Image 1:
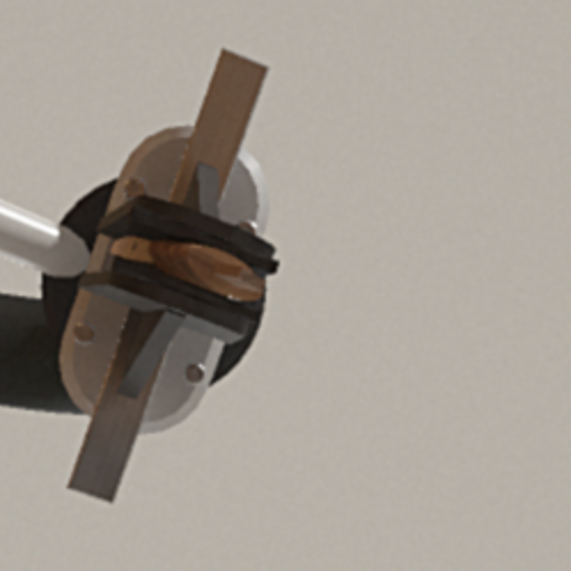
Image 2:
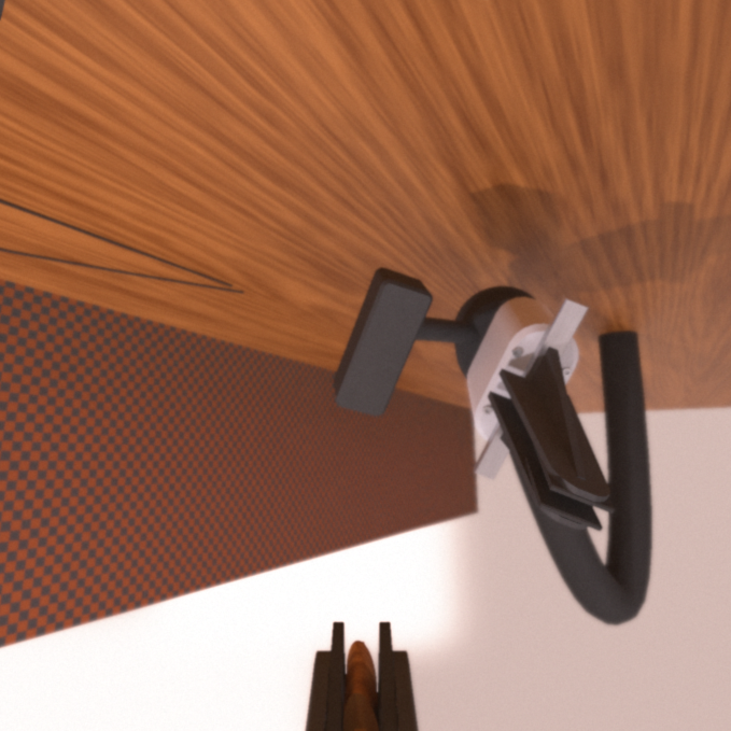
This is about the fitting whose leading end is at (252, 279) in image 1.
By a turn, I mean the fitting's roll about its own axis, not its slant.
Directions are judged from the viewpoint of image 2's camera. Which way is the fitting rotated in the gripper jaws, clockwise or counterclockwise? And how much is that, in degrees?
7° counterclockwise

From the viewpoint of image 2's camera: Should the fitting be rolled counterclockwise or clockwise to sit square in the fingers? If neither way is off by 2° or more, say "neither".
clockwise
